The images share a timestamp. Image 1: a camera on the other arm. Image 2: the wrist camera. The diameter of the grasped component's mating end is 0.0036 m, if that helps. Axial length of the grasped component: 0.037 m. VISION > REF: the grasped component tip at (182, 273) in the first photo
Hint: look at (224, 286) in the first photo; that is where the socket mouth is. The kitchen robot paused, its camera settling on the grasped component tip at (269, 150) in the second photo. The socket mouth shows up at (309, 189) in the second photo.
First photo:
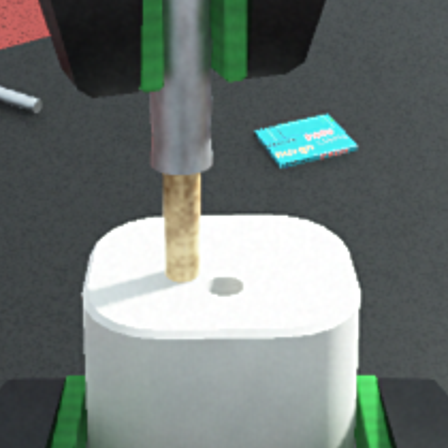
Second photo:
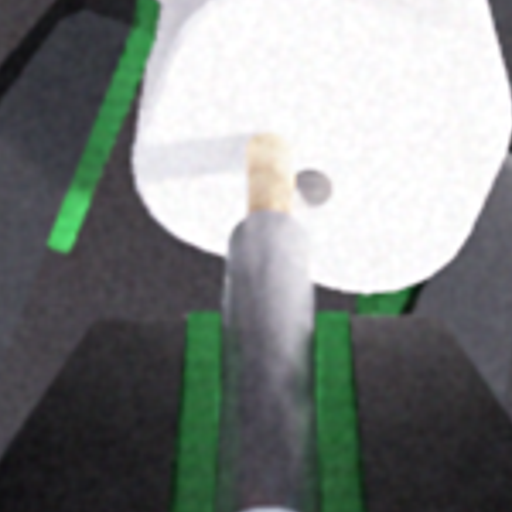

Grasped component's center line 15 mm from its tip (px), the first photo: (181, 129)
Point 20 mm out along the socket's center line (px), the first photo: (224, 87)
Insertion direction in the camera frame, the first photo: [0.00, 0.97, 0.25]
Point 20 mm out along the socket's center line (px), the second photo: (316, 372)
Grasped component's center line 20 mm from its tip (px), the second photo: (268, 328)
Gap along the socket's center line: 0.2 mm
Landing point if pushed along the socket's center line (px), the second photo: (269, 149)
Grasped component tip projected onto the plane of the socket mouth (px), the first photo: (182, 274)
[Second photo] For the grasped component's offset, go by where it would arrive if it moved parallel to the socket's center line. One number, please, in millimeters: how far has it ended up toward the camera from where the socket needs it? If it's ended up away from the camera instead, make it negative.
+3.5 mm
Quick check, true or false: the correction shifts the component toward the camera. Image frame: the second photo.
False
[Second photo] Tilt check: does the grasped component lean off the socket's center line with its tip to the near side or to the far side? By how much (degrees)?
0°
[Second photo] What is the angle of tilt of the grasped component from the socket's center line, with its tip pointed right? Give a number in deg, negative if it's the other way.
0
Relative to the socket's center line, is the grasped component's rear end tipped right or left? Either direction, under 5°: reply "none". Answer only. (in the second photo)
none
